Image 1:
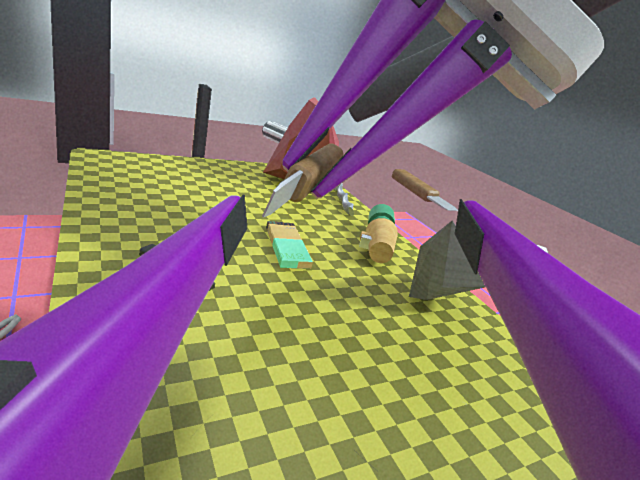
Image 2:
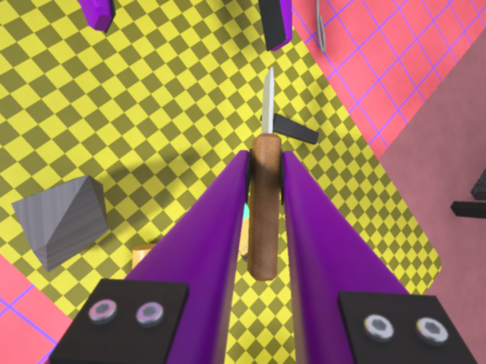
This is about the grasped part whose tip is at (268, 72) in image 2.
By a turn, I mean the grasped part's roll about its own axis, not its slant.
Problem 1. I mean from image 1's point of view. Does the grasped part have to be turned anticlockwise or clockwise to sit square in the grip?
clockwise
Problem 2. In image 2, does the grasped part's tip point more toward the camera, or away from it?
away
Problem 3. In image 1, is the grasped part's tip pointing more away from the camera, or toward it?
toward
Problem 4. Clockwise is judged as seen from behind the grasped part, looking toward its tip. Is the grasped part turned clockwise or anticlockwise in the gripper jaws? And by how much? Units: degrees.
13° clockwise
